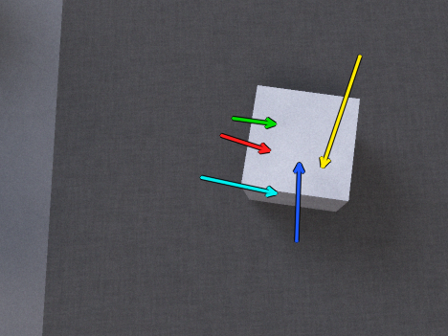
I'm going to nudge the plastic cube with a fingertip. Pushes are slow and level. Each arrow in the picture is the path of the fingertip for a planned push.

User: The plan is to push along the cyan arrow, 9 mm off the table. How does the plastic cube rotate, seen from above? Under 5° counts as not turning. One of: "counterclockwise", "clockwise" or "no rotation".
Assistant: counterclockwise
